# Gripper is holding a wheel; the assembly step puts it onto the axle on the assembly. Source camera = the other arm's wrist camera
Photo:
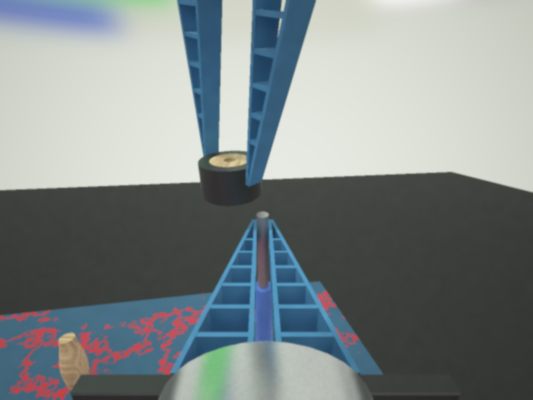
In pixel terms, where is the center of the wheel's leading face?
(232, 192)
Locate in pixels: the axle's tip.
(262, 214)
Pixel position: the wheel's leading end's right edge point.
(262, 191)
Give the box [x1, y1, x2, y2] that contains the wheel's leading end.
[202, 181, 262, 206]
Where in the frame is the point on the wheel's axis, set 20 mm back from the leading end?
(229, 161)
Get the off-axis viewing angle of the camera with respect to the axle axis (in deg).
59 degrees
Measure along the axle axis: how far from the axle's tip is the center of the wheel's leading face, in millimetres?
5.2 mm
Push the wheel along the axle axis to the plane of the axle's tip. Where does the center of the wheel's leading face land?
(232, 200)
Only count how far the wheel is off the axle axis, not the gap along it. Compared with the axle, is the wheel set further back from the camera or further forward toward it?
Further back
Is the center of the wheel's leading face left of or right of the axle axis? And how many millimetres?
Left, 17.1 mm
